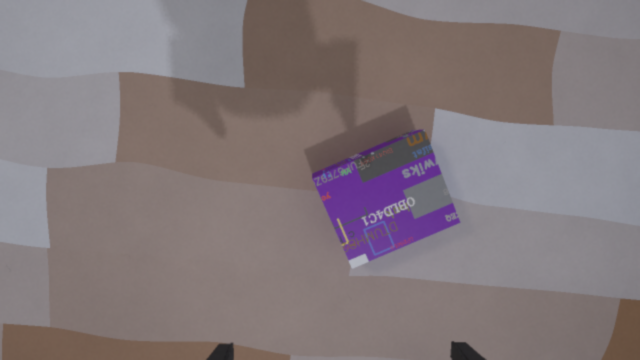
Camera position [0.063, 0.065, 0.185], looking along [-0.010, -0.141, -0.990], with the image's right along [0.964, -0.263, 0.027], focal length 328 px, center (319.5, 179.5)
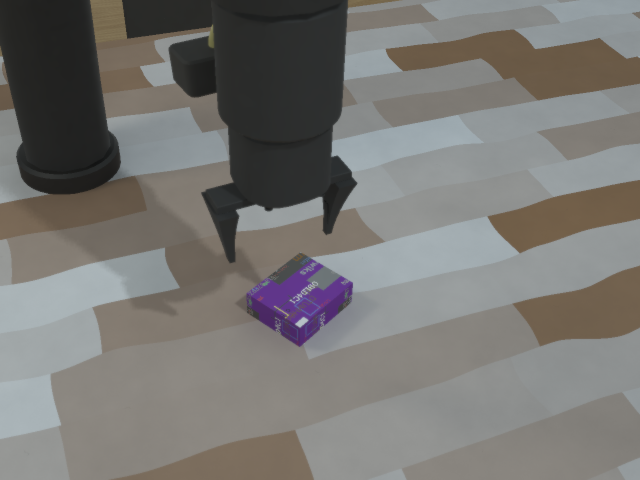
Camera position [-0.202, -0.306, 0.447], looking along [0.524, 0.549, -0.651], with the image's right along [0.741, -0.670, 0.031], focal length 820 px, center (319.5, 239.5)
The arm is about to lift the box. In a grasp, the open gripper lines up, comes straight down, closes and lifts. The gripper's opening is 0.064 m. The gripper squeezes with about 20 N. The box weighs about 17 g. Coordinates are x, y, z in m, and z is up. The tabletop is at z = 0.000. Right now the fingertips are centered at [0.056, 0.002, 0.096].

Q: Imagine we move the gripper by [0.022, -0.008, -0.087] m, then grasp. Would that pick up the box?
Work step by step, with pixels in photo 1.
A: Open fingertips: [312, 250] and [426, 250]
Their height above the table: 0.009 m
Way in: clear.
The fingers overlap it by 0.012 m from their tips.
They meet a corner or a slope.
That's too steep for friction to hold.
Answer: No
